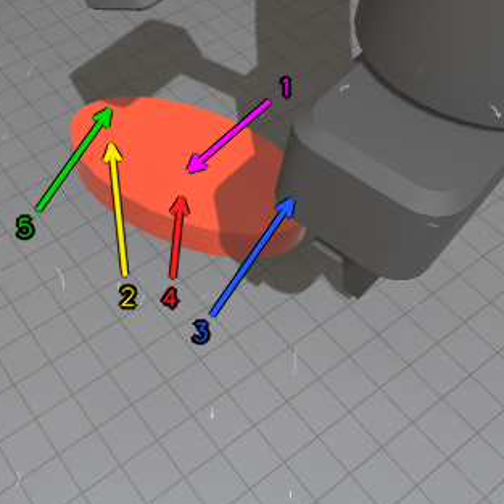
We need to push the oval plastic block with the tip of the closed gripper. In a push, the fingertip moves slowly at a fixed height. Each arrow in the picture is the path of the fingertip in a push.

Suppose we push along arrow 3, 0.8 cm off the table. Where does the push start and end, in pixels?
From [212, 314] to [291, 201]

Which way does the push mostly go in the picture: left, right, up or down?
up

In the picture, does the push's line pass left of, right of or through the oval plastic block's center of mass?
Right of it

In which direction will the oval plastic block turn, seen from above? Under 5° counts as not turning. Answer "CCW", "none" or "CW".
CCW
